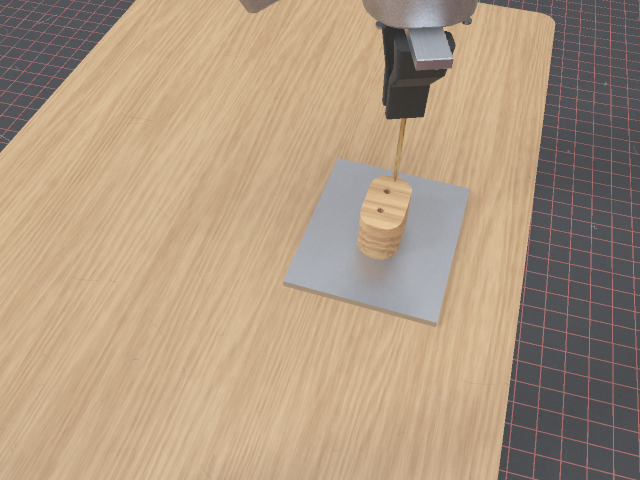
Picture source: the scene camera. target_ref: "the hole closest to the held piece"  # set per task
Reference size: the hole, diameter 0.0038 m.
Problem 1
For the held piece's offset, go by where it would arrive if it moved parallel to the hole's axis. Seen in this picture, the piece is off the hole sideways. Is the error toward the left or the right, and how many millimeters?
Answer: Toward the right, 3.7 mm

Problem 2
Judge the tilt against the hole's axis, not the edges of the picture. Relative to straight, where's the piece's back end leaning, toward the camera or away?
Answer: It's leaning away from the camera.

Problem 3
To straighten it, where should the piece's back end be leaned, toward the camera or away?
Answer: It should be leaned toward the camera.
